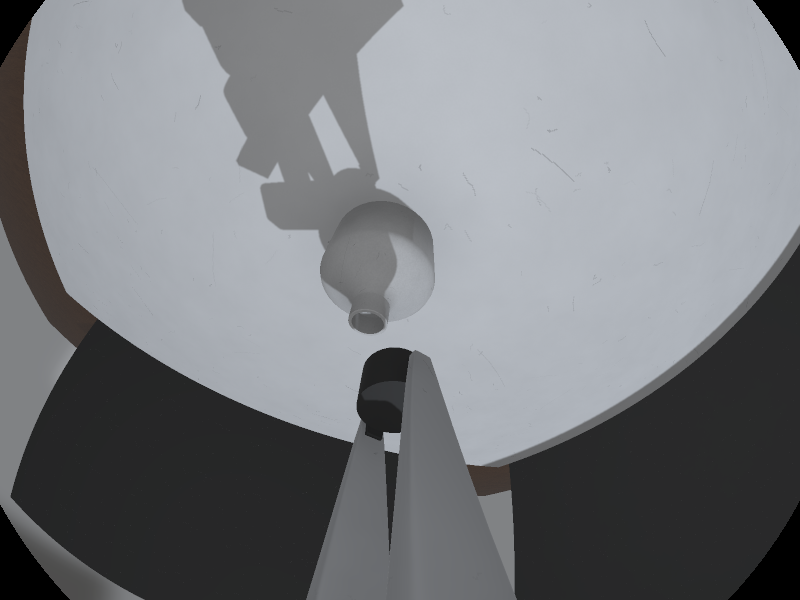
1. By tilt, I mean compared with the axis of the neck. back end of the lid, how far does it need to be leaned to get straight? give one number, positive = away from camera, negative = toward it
+21°
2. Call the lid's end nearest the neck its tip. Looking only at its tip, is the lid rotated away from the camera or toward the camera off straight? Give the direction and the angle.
Away from the camera, 21°
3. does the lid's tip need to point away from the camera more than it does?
no
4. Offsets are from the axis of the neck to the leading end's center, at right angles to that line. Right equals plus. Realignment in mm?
-13 mm
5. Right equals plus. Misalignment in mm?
13 mm
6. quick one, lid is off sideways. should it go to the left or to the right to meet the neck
to the left
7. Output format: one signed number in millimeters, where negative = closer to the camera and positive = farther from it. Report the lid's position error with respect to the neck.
-7
